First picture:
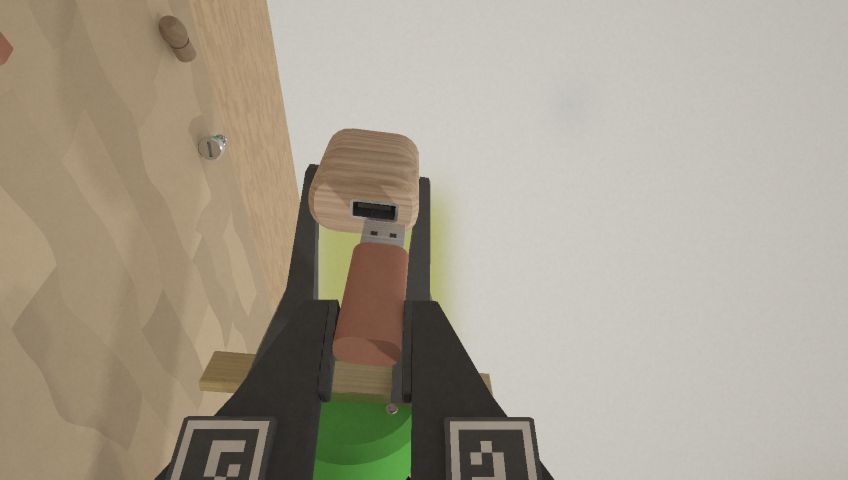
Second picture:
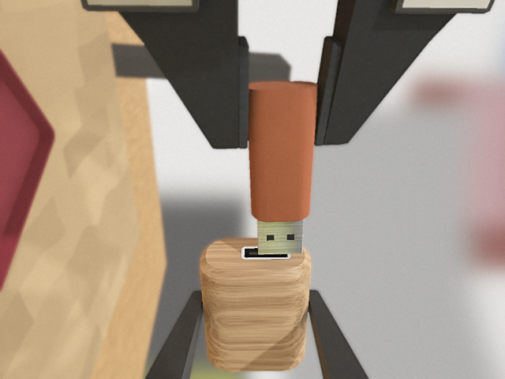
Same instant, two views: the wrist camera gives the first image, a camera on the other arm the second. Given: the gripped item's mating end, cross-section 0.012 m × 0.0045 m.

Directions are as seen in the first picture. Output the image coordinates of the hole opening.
(373, 210)

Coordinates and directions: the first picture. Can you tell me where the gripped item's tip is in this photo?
(384, 228)

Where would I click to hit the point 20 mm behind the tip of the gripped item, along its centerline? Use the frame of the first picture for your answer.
(377, 276)

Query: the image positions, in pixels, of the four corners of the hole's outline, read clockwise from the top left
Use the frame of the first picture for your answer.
(353, 201), (396, 205), (394, 220), (352, 215)

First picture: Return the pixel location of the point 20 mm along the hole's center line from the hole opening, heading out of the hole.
(367, 250)

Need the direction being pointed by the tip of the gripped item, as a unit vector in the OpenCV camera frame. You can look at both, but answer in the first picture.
[0.03, -0.64, 0.77]

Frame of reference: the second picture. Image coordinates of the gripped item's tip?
(279, 249)

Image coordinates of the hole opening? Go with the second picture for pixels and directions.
(265, 252)

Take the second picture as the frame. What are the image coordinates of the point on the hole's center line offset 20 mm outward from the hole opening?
(266, 188)

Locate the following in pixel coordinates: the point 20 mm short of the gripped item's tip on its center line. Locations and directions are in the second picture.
(280, 184)

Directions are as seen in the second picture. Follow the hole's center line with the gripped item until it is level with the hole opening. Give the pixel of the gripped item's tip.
(279, 259)

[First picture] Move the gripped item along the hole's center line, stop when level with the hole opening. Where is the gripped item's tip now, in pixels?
(385, 221)

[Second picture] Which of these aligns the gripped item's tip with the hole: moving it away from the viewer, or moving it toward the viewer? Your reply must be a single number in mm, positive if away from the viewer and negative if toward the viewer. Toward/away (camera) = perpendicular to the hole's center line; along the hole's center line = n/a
3.1

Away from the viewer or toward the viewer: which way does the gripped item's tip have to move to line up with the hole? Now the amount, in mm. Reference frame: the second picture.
3.1 mm away

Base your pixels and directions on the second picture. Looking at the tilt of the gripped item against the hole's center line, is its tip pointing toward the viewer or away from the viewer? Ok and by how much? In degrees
6° away

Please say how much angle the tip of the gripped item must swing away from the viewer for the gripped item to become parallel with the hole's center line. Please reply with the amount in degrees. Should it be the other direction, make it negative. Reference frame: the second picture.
-6

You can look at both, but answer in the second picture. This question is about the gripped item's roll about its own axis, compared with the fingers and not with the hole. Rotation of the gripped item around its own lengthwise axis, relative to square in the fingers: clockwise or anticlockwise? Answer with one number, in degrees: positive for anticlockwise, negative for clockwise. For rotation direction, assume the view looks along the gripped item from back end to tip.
-6

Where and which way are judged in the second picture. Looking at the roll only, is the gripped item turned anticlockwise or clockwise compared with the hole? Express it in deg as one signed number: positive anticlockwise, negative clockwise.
0

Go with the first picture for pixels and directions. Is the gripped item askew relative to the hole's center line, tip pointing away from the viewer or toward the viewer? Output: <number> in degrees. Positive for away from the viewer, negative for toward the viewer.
-6

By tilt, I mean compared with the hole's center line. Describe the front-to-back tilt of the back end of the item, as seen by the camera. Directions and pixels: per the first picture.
Leaning away from the camera
